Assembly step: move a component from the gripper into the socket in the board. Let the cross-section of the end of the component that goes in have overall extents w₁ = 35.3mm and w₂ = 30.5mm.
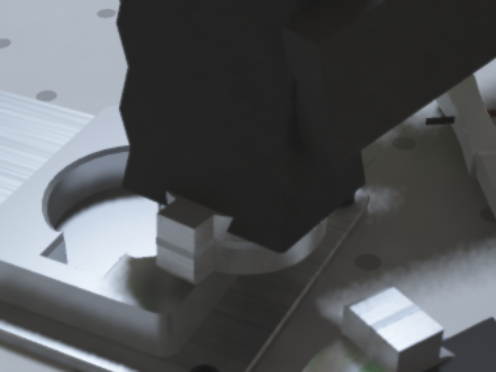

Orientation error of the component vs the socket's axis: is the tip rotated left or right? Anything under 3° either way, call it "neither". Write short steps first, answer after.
Tip at x=241, y=226
30 mm back along its center line: x=247, y=77
If it were straight, that would be at x=242, y=82
The difference has a component of 6.2 px right
At about 6.05 px/mm, that's 6.2 / 6.05 = 1.0 mm
Its top leans asin(1.0 / 30) = 2° that way, so its tip points left
Answer: neither
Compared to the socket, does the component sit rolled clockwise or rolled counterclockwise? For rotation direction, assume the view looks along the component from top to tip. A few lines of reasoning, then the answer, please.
Across its tip, its midline runs from x=178, y=201 to x=308, y=254
Matched to the socket, that would run from x=172, y=205 to x=313, y=249
So it's rolled about 8° clockwise
Answer: clockwise
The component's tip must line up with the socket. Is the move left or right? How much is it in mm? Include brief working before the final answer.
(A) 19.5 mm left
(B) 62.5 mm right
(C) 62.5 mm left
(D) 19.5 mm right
Tip at x=241, y=226, socket at x=136, y=197
Gap along the axis ≈ 1.7 mm
Pushed straight in, it lands at x=241, y=234
Its miss has a component of 103.7 px right
Scale that way ≈ 5.33 px/mm
Offset = 103.7 / 5.33 = 19.5 mm
Answer: A
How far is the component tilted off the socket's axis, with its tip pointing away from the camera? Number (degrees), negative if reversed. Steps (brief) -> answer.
Tip at x=241, y=226
30 mm back along its center line: x=247, y=77
If it were straight, that would be at x=242, y=82
The difference has a component of 4.9 px away from the camera
At about 3.14 px/mm, that's 4.9 / 3.14 = 1.6 mm
Its top leans asin(1.6 / 30) = 3° that way, so its tip points towards the camera
Answer: -3
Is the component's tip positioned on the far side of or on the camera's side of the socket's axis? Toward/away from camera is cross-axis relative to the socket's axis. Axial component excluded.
camera's side
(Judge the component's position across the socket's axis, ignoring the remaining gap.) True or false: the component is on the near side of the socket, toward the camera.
True
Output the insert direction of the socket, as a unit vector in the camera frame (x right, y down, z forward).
[0.06, 0.75, 0.66]
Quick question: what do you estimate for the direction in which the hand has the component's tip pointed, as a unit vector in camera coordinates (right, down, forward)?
[0.03, 0.78, 0.63]
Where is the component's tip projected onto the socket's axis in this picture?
x=135, y=190
